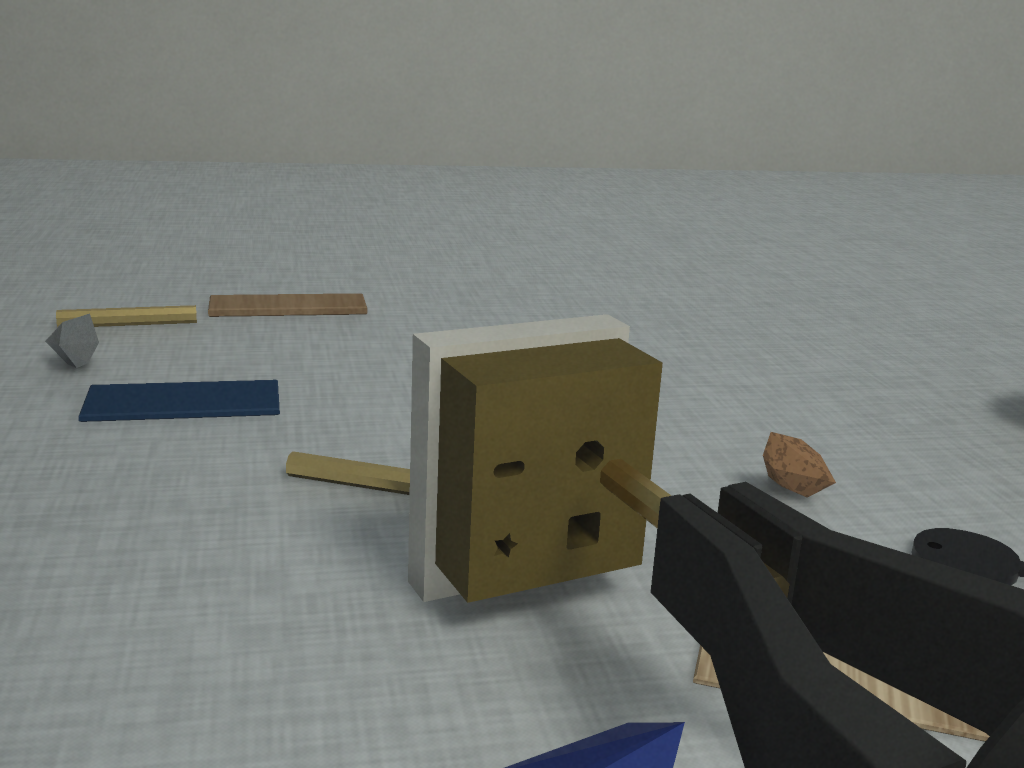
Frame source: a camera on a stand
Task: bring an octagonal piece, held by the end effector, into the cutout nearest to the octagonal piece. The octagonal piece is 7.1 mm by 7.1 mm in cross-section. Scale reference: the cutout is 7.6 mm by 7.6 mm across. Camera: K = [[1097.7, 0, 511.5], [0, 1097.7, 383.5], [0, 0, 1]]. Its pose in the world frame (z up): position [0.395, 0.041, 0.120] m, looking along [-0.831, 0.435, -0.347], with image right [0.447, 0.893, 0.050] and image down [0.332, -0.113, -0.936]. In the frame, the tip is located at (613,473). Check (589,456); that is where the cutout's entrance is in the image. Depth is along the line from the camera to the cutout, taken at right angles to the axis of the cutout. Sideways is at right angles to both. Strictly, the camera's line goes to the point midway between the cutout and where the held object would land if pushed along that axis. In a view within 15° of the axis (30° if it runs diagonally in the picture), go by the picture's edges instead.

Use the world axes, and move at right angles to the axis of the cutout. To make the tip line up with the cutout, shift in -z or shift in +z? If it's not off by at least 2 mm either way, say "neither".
neither

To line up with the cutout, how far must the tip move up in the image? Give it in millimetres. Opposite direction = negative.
-0.1

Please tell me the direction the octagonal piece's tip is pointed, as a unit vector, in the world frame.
[-1.00, 0.00, 0.00]

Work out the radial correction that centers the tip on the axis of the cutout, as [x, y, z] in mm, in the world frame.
[0.0, -0.2, 0.0]
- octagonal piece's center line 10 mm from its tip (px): (638,492)
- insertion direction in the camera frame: [-0.45, -0.33, 0.83]
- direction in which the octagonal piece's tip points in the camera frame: [-0.45, -0.33, 0.83]
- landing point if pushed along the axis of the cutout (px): (590,456)
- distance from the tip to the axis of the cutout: 0.2 mm
